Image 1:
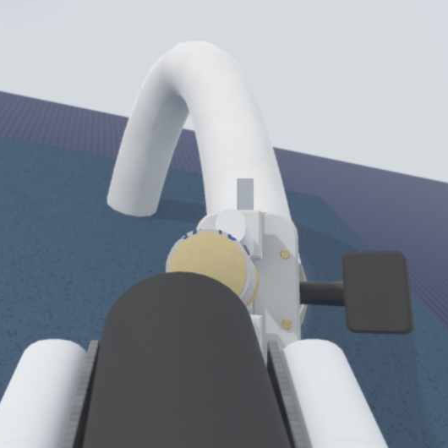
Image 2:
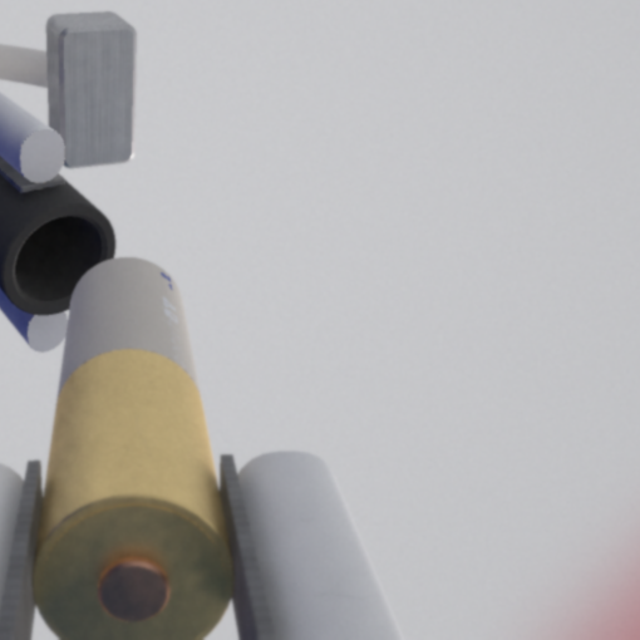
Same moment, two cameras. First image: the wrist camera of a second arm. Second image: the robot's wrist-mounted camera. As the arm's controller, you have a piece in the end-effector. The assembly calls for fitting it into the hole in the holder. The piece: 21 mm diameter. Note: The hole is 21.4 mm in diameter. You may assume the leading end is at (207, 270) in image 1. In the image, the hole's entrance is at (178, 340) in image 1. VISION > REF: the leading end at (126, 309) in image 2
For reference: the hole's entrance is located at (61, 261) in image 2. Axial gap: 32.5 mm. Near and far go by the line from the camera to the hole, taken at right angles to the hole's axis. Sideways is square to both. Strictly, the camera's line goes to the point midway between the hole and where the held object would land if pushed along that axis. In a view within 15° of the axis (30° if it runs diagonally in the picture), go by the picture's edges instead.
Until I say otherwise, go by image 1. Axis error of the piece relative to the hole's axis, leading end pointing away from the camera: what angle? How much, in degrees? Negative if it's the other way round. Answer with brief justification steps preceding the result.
Leading end at (207, 270)
50 mm back along its center line: (225, 279)
If it were straight, that would be at (194, 201)
The difference has a component of 71.7 px farther from the camera
At about 2.81 px/mm, that's 71.7 / 2.81 = 25.5 mm
Its tail end leans asin(25.5 / 50) = 31° that way, so its leading end points closer to the camera
=> -31
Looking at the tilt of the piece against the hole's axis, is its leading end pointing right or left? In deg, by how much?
Left, 8 degrees
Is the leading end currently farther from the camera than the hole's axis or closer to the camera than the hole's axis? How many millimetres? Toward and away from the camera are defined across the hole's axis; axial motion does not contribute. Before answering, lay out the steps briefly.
Image 1: leading end at (207, 270), hole at (178, 340)
Image 2: leading end at (126, 309), hole at (61, 261)
Let g be the gap along the axis, d the offset away from image 1's camera, and s the offset to the right in image 1
s ≈ 7.9 mm
In image 1 it looks 15.4 mm out along the axis: 0.55 g - 0.83 d + 0.06 s = 15.4
In image 2 it looks 2.7 mm across the axis (right is positive): -0.74 d + 0.67 s = 2.7
Solving: g = 32.4 mm, d = 3.5 mm
=> Farther, 3.5 mm
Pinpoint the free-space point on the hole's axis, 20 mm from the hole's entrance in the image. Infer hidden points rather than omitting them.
(174, 287)
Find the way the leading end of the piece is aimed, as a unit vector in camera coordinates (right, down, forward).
[-0.16, -0.28, -0.95]
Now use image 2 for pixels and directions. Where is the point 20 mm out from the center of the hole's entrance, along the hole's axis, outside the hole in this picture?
(105, 308)
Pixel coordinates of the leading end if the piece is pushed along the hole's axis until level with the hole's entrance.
(50, 231)
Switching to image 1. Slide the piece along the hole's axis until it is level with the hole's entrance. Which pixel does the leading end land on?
(222, 351)
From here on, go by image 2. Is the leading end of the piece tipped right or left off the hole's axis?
Right
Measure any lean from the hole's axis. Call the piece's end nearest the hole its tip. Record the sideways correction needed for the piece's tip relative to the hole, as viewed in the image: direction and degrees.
Left, 16°
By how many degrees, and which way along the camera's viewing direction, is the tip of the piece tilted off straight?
28° away from the camera
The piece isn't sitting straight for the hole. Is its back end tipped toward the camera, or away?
Toward
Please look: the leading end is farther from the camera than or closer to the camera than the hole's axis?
Closer
